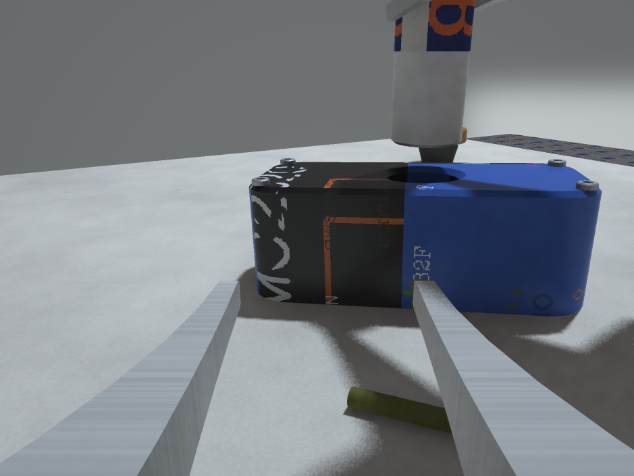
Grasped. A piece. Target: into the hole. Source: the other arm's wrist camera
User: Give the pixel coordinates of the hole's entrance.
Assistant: (422, 174)
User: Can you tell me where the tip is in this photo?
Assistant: (425, 142)
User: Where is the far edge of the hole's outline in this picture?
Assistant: (422, 167)
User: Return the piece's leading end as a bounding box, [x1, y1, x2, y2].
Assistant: [393, 137, 457, 147]
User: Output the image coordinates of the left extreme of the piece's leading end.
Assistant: (393, 141)
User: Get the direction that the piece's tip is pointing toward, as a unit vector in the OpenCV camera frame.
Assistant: [0.00, 0.92, 0.38]
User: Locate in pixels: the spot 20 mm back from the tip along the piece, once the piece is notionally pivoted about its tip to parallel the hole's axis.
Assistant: (427, 77)
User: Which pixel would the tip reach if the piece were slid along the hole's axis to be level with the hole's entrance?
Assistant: (424, 169)
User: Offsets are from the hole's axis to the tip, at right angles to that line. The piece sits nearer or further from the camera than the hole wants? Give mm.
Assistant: Further, 7 mm.
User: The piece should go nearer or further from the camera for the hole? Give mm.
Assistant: Nearer, 7 mm.
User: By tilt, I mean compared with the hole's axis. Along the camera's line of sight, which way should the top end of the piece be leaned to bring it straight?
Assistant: Away from the camera
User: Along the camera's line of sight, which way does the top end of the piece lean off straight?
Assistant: Toward the camera
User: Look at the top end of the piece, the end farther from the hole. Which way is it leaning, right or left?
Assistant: Right
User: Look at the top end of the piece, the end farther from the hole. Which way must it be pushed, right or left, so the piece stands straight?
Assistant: Left
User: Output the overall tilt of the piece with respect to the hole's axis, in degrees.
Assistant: 2
